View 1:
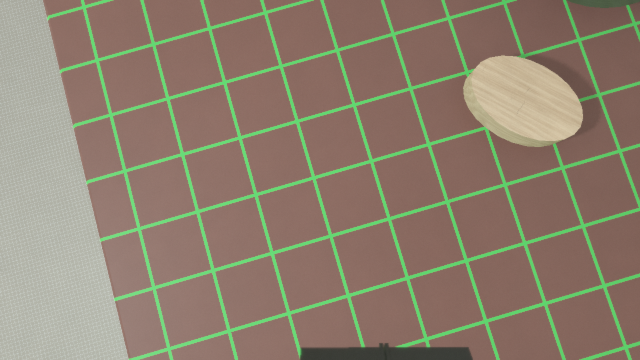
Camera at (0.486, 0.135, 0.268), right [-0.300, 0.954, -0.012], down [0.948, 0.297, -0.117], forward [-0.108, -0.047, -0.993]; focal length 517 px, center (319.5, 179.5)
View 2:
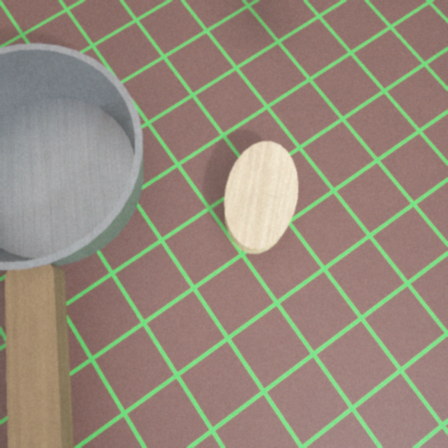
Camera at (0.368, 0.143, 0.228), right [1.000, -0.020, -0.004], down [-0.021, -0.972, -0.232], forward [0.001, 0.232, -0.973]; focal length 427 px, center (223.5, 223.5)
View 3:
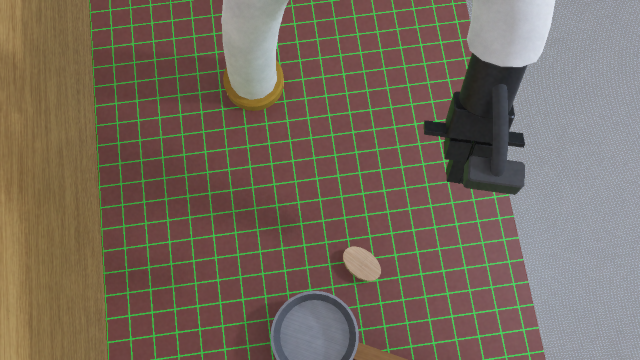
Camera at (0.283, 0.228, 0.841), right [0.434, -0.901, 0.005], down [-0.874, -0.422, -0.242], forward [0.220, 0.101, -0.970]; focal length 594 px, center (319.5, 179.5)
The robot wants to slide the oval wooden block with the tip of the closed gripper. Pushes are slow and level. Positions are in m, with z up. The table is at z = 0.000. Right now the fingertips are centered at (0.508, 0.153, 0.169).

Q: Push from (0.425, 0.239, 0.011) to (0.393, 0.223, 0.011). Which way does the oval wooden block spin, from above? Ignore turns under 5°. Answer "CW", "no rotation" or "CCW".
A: CCW
